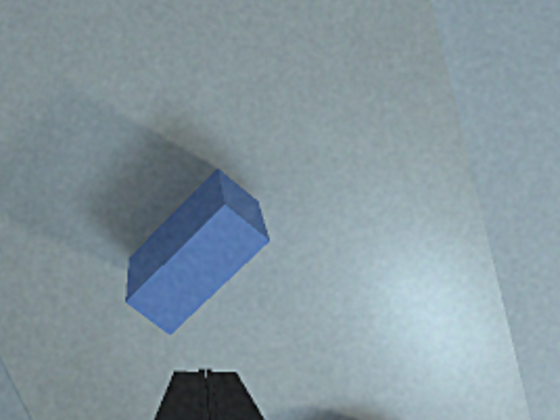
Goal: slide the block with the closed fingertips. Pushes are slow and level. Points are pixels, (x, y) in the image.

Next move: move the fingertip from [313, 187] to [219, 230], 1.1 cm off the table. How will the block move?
It slides along with almost no turn.
